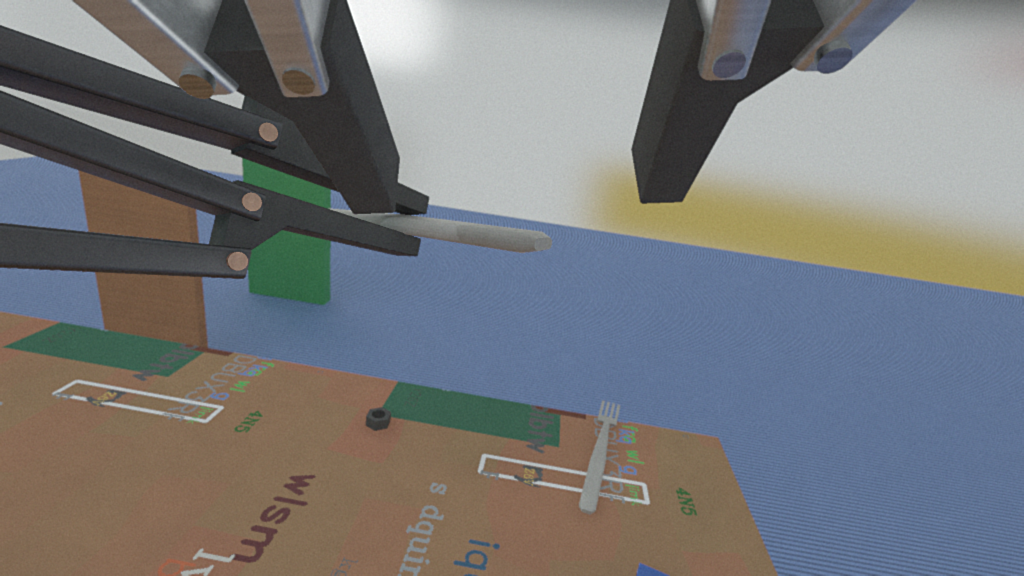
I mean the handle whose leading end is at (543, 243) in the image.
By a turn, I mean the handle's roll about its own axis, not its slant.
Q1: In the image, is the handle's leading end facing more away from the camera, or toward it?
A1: Toward
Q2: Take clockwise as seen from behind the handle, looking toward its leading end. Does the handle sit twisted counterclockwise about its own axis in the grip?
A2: No
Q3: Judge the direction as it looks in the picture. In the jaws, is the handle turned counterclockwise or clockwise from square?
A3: Counterclockwise
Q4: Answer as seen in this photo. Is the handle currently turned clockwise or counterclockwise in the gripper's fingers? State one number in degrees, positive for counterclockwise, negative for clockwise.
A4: 18
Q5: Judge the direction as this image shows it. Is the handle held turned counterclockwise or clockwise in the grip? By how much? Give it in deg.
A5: Counterclockwise, 18°
